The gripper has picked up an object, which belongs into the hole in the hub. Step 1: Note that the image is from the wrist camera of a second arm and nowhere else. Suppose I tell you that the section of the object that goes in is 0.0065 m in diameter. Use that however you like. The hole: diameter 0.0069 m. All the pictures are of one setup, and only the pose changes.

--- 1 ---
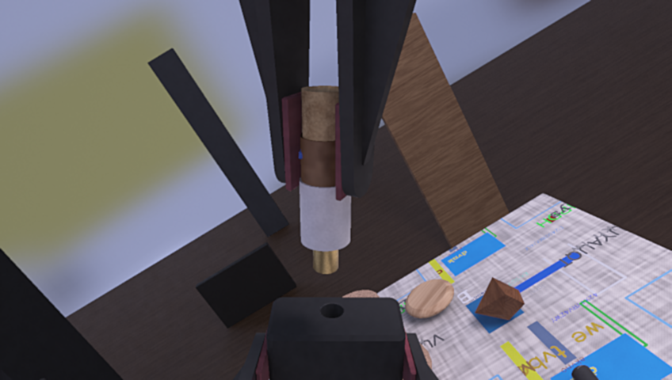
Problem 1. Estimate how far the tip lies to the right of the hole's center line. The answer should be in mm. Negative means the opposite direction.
-1.7
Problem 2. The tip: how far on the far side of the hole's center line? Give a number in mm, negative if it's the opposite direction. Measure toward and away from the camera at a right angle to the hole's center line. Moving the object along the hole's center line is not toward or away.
-8.2
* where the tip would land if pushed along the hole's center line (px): (326, 328)
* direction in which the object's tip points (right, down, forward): [0.00, 0.93, 0.36]
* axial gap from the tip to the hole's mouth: 19.9 mm

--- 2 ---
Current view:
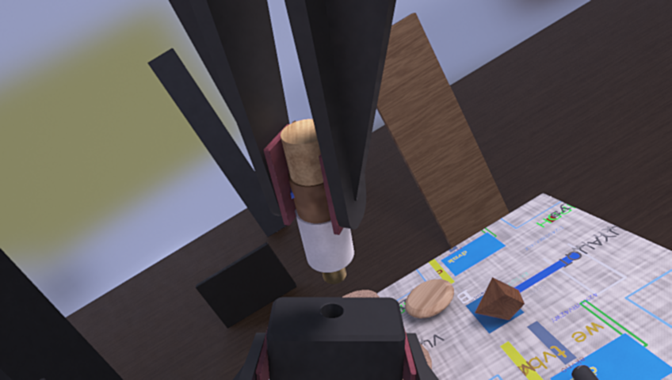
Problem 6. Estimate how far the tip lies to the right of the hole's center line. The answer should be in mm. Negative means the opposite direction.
0.8
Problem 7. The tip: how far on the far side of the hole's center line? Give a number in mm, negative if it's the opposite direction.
-3.2
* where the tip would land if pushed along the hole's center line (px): (334, 317)
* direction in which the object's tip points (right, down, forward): [0.14, 0.79, 0.60]
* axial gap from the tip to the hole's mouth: 14.2 mm

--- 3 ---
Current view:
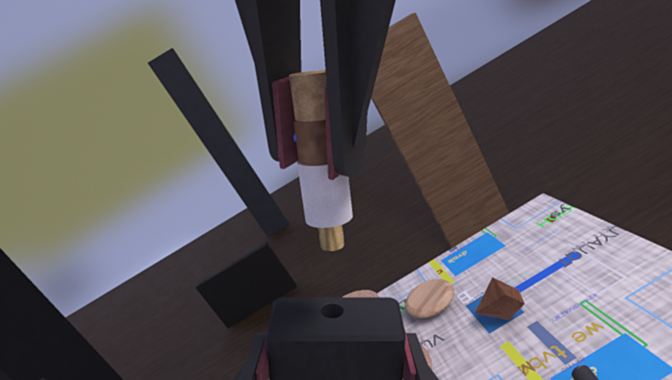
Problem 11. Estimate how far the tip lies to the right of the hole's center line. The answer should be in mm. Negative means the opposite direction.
0.2
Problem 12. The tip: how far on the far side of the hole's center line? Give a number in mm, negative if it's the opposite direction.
-1.6
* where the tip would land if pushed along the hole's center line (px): (332, 313)
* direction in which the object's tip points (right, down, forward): [0.11, 0.94, 0.33]
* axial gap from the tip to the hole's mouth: 22.7 mm

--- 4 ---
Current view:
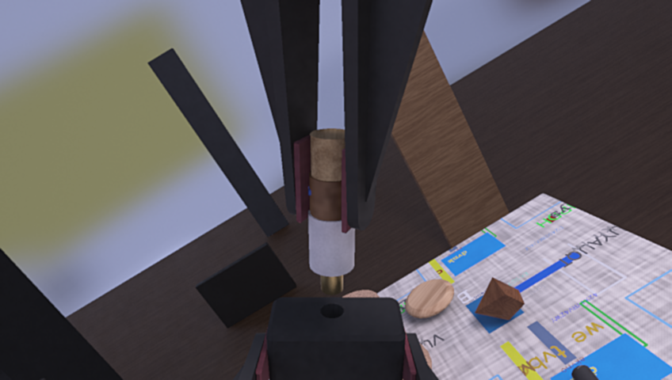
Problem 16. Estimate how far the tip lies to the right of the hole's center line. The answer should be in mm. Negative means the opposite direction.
0.0
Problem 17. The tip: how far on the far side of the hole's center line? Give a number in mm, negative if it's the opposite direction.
0.0
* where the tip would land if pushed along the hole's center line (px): (332, 310)
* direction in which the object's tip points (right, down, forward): [0.00, 0.92, 0.38]
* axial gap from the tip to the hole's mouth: 7.6 mm

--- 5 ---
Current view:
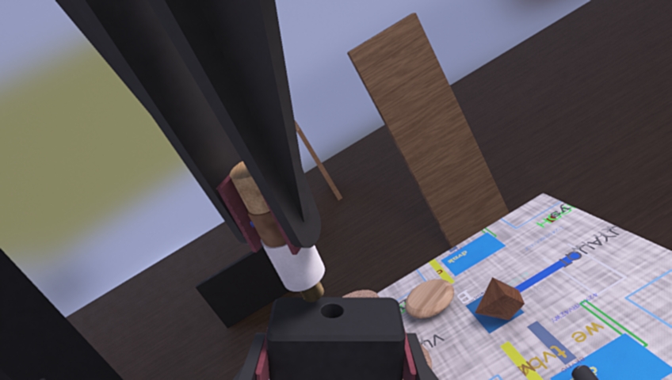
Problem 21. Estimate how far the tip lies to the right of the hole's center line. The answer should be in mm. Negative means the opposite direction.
-5.4
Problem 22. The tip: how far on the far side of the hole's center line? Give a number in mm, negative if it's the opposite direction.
3.2
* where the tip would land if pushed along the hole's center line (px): (314, 304)
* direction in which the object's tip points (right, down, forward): [0.32, 0.80, 0.51]
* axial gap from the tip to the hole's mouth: 3.6 mm

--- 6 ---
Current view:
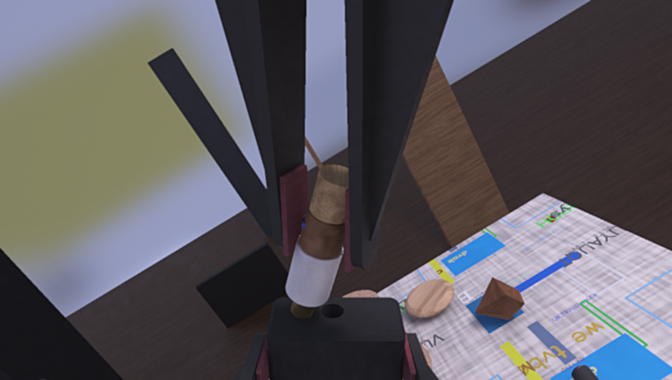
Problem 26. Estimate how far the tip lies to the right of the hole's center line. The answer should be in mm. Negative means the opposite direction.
-8.9
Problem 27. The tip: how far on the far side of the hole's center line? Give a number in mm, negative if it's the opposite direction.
-1.2
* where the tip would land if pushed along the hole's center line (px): (301, 313)
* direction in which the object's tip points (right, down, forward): [-0.24, 0.84, 0.49]
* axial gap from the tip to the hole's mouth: 1.0 mm
